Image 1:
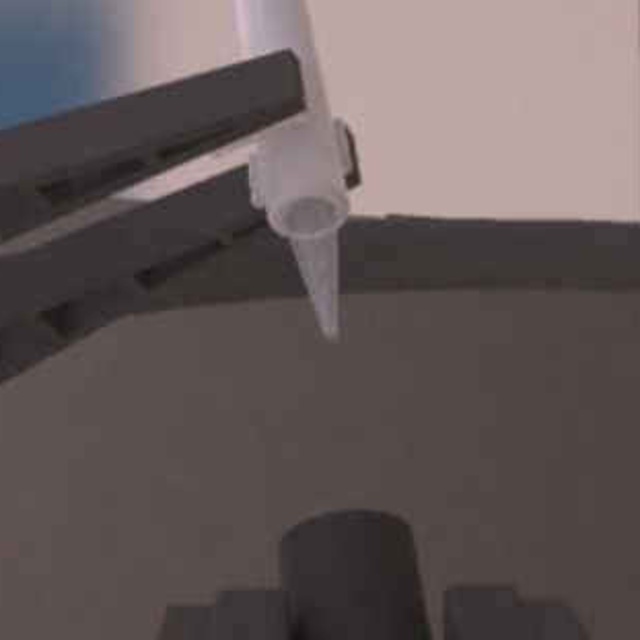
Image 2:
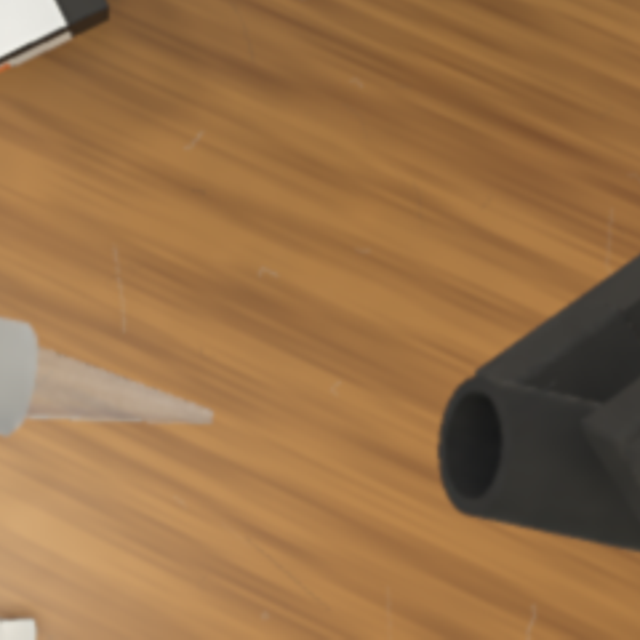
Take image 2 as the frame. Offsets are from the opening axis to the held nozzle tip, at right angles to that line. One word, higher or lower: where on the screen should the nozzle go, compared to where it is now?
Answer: higher
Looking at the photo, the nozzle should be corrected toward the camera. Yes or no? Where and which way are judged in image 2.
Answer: Yes
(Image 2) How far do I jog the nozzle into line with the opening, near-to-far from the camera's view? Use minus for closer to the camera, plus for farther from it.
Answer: -3 mm
